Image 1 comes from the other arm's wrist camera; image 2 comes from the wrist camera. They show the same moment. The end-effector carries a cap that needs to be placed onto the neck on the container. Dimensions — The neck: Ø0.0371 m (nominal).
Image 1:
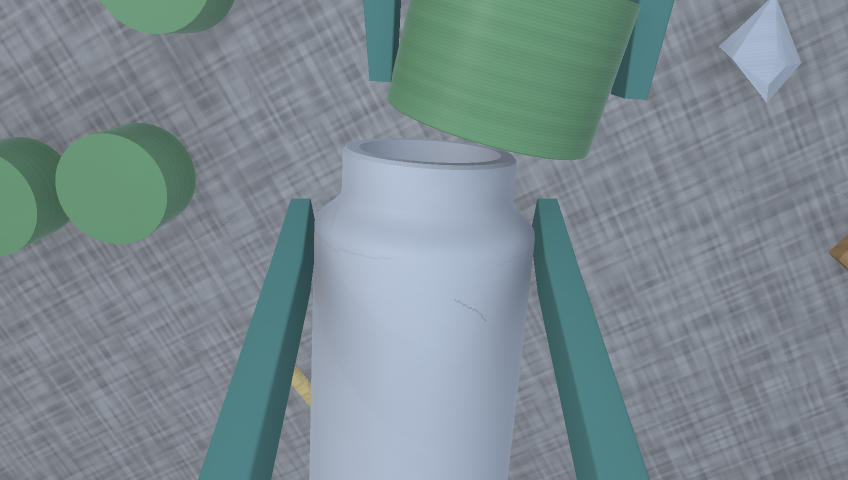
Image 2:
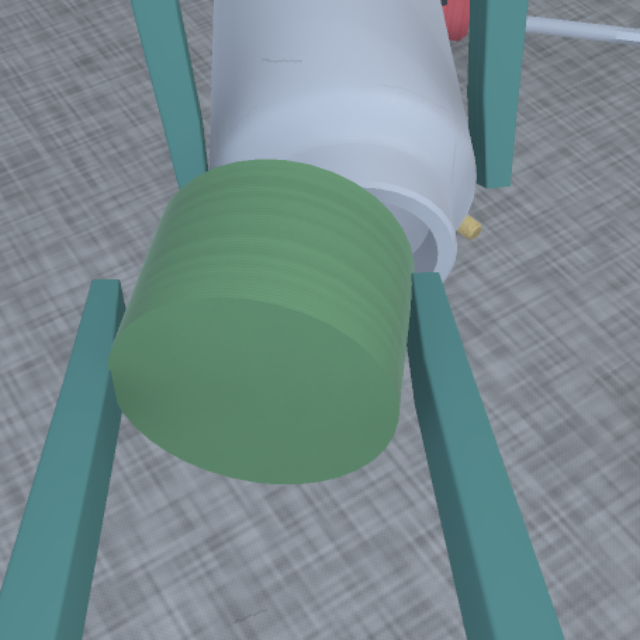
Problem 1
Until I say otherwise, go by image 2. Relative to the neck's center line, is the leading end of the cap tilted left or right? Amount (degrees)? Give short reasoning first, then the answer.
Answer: Leading end at [284, 262]
20 mm back along its center line: [261, 356]
If it were straight, that would be at [287, 365]
The difference has a component of 25.4 px left
At about 6.85 px/mm, that's 25.4 / 6.85 = 3.7 mm
Its back end leans asin(3.7 / 20) = 11° that way, so its leading end points right
Final answer: 11° right
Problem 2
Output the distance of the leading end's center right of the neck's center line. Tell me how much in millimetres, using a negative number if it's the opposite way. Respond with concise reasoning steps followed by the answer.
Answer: Leading end at [284, 262], neck at [348, 262]
Gap along the axis ≈ 7.3 mm
Pushed straight on, it lands at [282, 229]
Its miss has a component of 63.3 px left
Scale that way ≈ 5.99 px/mm
Offset = 63.3 / 5.99 = 10.6 mm
Final answer: -10.6
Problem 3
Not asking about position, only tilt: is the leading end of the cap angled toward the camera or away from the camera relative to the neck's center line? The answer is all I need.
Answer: away
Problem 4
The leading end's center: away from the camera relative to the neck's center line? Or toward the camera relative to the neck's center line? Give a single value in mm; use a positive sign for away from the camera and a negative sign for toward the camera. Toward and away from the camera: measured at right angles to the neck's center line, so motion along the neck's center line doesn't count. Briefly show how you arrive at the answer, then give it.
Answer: Image 2: leading end at [284, 262], neck at [348, 262]
Image 1: leading end at [487, 124], neck at [430, 150]
Let g be the gap along the axis, d the offset away from image 2's camera, and s the offset to the right in image 2
s ≈ -10.6 mm
In image 2 it looks -1.0 mm out along the axis: 0.75 g + 0.66 d + 0.03 s = -1.0
In image 1 it looks 5.9 mm out along the axis: 0.99 g + 0.15 d - 0.01 s = 5.9
Solving: g = 7.3 mm, d = -9.3 mm
Final answer: -9.3
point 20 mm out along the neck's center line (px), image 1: [436, 53]
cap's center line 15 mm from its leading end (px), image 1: [509, 48]
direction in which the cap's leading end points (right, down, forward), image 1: [-0.25, 0.90, 0.35]
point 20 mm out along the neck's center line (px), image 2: [357, 357]
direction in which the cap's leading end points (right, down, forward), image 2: [0.17, -0.74, 0.66]
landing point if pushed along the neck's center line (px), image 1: [483, 160]
